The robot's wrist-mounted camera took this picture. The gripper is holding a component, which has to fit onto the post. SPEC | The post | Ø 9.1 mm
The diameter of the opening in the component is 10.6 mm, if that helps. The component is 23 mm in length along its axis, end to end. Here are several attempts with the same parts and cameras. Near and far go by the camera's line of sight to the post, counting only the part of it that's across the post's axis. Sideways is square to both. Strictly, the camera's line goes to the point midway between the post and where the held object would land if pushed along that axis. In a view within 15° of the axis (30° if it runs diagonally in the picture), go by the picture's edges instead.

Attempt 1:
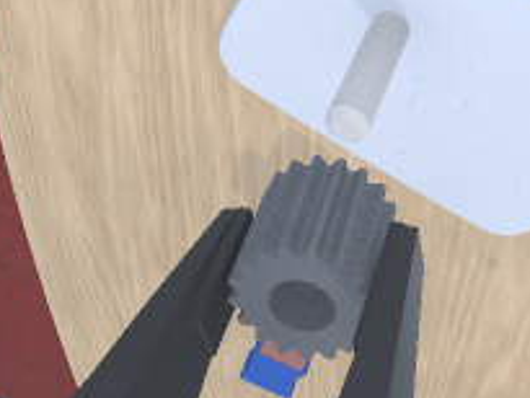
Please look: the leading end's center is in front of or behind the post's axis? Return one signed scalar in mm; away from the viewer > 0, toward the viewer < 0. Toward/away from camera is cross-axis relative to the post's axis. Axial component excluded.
-3.2
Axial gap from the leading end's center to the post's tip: 23.4 mm

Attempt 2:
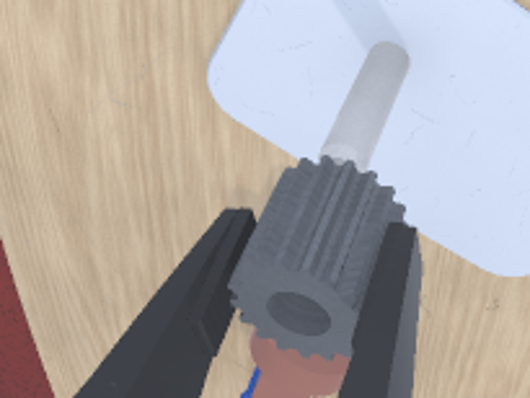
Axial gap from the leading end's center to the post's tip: 9.3 mm

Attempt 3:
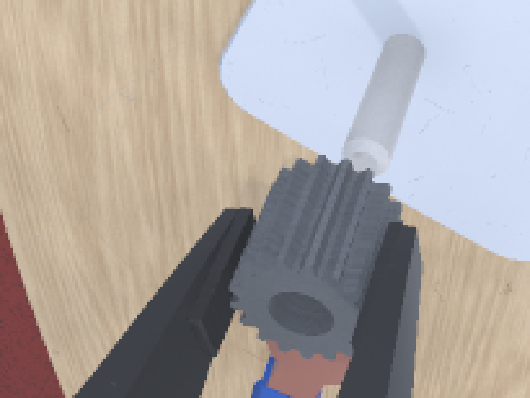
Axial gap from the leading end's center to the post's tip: 11.9 mm

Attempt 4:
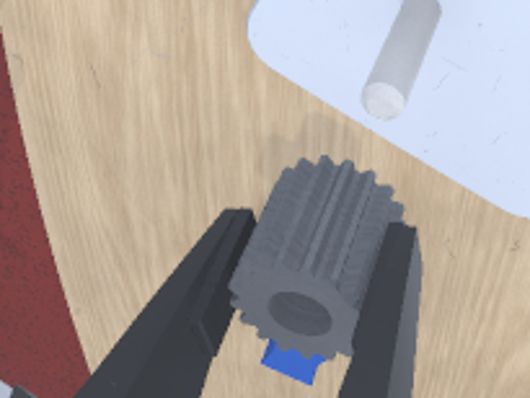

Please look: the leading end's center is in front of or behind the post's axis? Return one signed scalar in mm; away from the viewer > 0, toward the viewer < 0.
0.0
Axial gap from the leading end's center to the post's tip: 27.8 mm

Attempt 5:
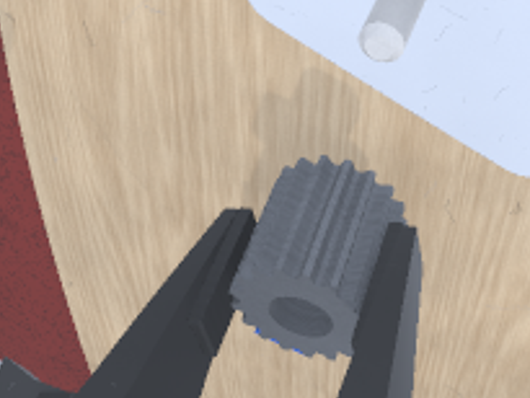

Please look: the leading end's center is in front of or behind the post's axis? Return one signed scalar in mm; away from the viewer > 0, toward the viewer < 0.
10.9
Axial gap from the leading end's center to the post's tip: 29.6 mm

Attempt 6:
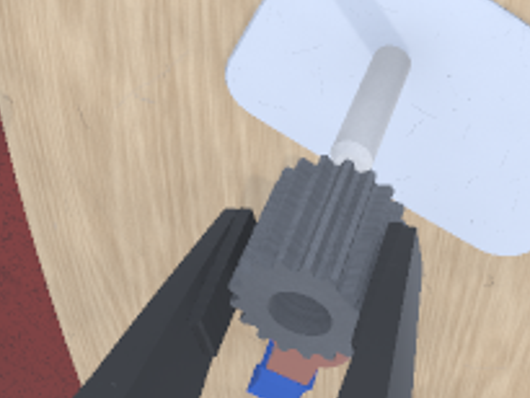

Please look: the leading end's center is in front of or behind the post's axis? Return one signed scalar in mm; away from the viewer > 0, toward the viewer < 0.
-14.4
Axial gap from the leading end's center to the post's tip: 24.6 mm

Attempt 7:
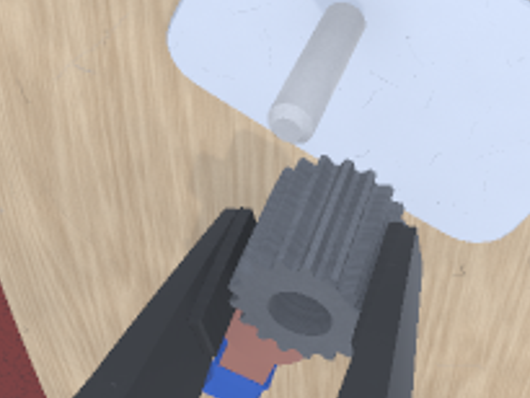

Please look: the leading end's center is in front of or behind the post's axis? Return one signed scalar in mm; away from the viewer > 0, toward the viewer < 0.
1.4
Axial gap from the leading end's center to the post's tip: 10.1 mm

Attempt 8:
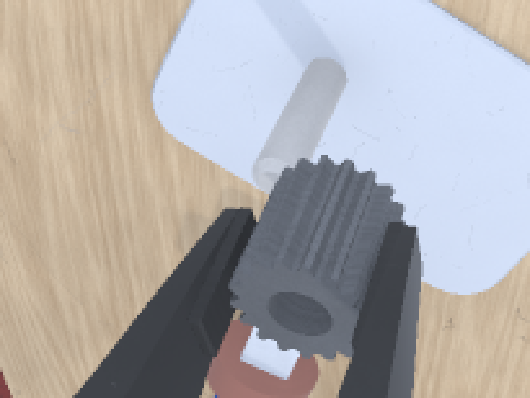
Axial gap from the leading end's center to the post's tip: 4.8 mm
